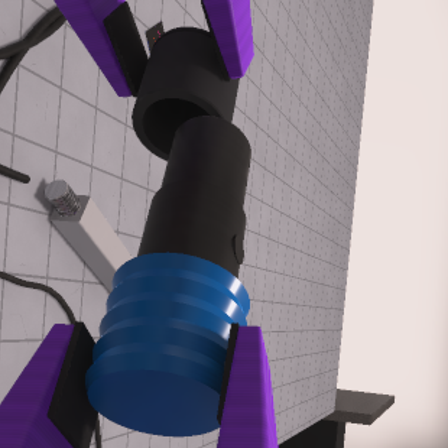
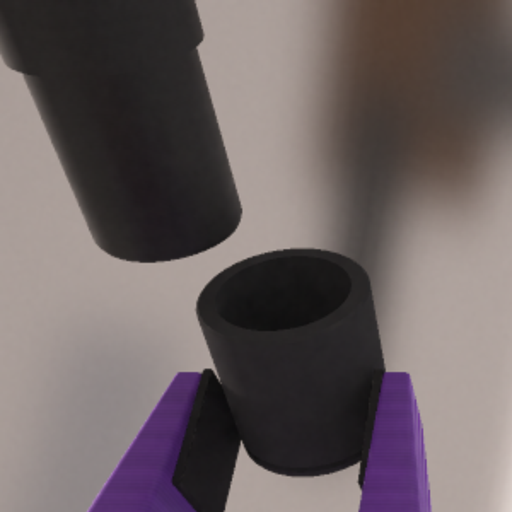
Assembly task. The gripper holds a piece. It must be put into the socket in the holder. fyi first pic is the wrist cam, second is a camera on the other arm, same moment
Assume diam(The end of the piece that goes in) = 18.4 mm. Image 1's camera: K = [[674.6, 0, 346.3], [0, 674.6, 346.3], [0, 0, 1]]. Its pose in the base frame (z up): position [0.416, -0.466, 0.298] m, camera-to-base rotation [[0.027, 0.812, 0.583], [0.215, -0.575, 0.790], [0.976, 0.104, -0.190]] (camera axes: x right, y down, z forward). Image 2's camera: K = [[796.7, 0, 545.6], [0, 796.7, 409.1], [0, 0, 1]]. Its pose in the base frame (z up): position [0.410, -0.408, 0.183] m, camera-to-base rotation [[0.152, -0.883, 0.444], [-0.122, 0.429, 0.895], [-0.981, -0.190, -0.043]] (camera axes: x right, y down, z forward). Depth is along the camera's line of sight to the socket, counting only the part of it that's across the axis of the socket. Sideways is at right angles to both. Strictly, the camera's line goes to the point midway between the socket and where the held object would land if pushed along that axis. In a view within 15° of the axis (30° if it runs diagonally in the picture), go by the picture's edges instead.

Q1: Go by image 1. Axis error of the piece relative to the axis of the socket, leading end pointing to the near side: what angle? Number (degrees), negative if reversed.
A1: 0

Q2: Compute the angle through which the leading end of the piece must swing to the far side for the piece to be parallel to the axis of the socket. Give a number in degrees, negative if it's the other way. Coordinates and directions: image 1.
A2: 0

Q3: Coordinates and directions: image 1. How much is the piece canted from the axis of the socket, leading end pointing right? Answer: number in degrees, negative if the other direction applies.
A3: 0

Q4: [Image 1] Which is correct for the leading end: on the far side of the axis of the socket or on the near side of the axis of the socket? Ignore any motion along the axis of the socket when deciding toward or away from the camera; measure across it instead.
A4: Near side

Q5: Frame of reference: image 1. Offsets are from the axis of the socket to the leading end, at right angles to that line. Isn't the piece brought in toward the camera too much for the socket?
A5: Yes

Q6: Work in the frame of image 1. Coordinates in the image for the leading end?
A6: [213, 146]

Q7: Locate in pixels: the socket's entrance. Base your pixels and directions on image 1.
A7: [180, 130]

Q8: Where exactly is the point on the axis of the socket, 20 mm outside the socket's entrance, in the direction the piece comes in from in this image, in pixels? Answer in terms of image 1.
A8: [167, 185]

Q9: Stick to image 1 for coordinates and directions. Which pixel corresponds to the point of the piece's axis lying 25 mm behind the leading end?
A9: [197, 223]

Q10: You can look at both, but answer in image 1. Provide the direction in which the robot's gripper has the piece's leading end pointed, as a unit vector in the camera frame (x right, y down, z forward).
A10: [0.03, -0.83, 0.55]

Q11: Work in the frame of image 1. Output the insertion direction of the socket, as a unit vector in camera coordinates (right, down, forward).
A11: [0.02, -0.83, 0.55]

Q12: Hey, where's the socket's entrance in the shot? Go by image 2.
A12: [284, 291]

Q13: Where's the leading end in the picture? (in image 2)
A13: [171, 226]

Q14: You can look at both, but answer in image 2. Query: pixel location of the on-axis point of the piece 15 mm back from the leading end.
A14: [131, 113]

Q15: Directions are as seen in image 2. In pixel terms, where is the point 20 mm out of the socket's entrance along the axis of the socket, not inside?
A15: [249, 158]

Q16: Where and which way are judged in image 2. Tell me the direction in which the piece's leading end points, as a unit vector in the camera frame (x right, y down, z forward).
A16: [0.00, 0.74, 0.68]

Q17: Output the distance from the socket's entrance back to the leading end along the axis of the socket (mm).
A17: 11.9 mm

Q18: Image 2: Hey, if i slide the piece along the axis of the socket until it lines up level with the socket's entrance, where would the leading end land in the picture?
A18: [197, 302]

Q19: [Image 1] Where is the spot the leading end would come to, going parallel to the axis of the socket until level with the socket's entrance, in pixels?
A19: [219, 114]
